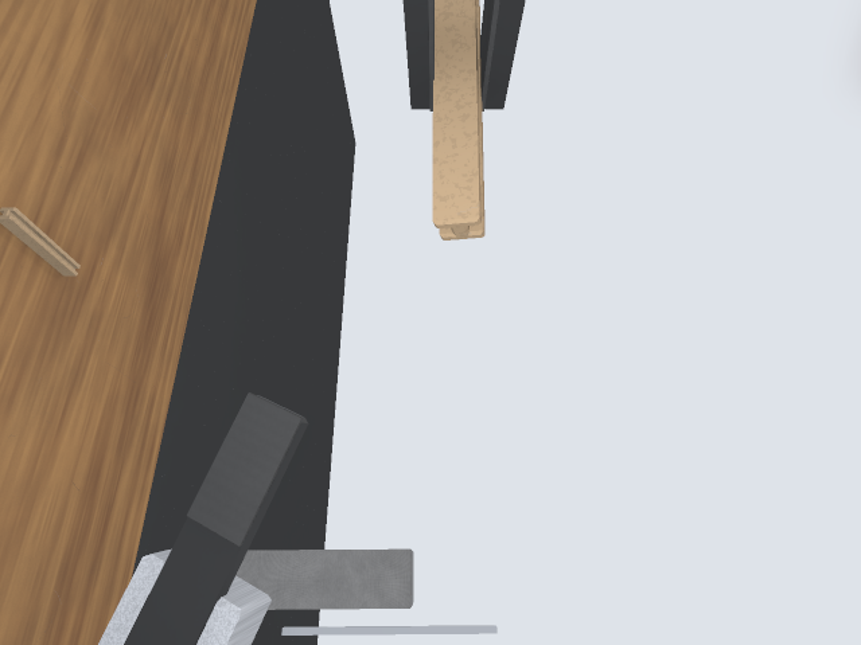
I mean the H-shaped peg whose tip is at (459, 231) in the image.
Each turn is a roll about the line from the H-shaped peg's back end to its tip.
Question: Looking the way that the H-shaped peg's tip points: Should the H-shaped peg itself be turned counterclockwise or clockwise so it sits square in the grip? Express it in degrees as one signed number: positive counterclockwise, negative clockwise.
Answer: +12
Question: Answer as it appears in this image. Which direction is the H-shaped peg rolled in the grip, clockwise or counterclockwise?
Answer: Counterclockwise
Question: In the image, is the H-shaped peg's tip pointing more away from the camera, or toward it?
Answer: Toward
